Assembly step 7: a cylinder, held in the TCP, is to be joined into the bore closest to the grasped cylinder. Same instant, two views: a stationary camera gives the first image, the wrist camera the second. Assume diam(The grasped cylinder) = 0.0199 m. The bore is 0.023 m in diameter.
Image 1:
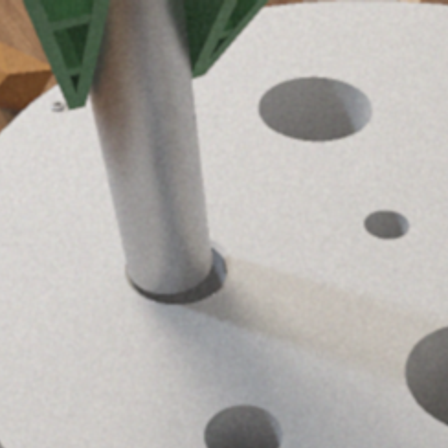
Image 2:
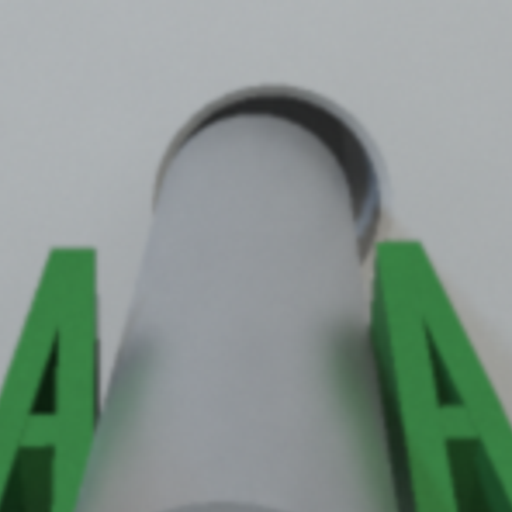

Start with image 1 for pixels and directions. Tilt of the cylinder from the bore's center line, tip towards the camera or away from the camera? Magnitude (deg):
5° away
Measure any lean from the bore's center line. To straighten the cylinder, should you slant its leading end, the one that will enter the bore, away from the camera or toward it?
toward
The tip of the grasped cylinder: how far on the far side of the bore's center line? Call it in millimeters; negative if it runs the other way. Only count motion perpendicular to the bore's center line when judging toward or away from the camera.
-0.7
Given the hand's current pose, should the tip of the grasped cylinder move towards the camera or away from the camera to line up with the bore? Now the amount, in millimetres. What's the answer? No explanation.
0.7 mm away
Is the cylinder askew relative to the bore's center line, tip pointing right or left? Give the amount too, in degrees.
3° right
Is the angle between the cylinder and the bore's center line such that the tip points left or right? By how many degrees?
3° right
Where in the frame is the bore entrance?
(178,267)
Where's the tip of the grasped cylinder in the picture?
(169,261)
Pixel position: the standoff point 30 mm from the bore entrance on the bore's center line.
(168,159)
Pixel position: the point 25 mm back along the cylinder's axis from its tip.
(155,178)
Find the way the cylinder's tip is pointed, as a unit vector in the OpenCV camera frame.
[0.02, 0.54, 0.84]
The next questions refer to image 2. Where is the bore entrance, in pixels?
(272,205)
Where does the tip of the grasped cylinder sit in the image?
(254,210)
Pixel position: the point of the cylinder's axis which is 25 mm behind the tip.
(250,278)
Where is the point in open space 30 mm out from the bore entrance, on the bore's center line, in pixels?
(295,262)
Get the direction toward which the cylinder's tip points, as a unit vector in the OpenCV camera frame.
[0.06, -0.05, 1.00]
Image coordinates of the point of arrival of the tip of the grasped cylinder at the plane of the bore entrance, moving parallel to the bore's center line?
(253,206)
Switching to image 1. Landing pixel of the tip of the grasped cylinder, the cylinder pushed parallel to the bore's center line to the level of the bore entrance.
(170,270)
